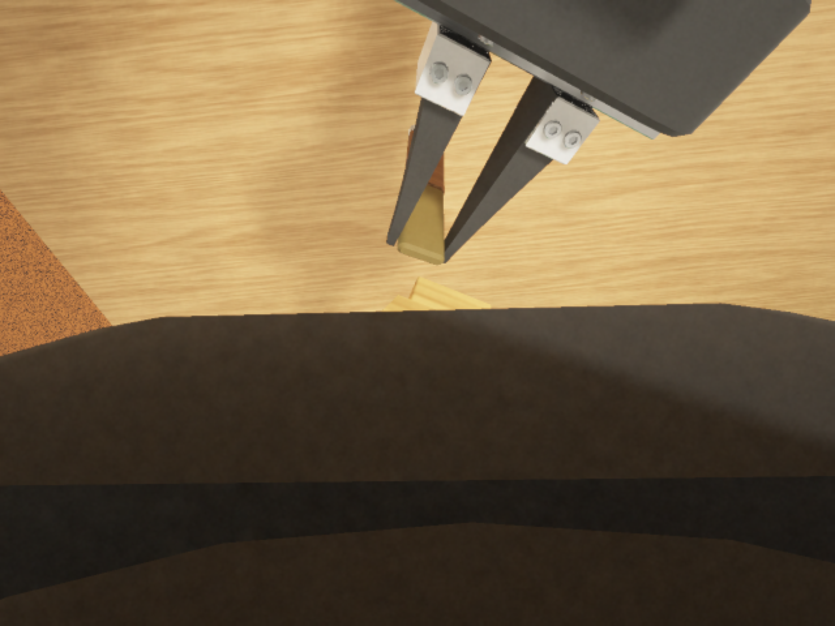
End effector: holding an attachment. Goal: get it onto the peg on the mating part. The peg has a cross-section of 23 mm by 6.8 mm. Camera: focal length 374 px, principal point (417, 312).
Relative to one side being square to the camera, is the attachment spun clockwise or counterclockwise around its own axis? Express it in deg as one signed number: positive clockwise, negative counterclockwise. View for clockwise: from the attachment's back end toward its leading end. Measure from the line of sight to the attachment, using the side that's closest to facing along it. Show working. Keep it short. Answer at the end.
Across its leading end, its midline runs from (412, 288) to (483, 316)
Square to the camera, that would run from (410, 294) to (486, 311)
So it's rolled about 12° clockwise
So: 12
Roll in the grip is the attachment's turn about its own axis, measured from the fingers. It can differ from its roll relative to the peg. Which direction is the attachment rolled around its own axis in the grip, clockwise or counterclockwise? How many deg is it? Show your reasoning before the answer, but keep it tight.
Across its leading end, its midline runs from (412, 288) to (483, 316)
Square in the fingers, that would run from (410, 298) to (487, 307)
So it's rolled about 20° clockwise
So: 20° clockwise
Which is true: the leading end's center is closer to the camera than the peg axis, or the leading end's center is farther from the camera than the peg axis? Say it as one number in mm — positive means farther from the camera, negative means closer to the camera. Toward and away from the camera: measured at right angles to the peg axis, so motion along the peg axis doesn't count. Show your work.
Leading end at (448, 302), peg at (420, 256)
Gap along the axis ≈ 25.5 mm
Pushed straight on, it lands at (447, 261)
Its miss has a component of 4.4 px farther from the camera
Scale that way ≈ 1.64 px/mm
Offset = 4.4 / 1.64 = 2.7 mm
So: 2.7
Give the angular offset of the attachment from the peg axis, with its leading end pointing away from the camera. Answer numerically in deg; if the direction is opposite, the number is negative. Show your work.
If it were straight, the attachment would be seen about 49° from end-on
It's seen about 44° from end-on
Its back end leans 49 - 44 = 5° closer to the camera, so its leading end points farther from the camera
So: 5
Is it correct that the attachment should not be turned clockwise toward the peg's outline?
No
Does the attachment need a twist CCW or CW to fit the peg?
It needs a 5° twist CW.
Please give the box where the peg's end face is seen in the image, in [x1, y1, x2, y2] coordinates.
[400, 248, 440, 264]
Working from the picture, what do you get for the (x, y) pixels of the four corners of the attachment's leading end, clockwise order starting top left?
(418, 275), (492, 304), (475, 328), (406, 301)
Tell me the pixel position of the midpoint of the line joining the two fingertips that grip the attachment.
(431, 335)
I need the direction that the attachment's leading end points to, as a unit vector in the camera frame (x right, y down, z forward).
[0.21, -0.70, 0.69]
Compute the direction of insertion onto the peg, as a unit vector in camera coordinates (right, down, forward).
[0.04, -0.77, 0.64]
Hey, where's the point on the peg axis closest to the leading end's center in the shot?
(418, 298)
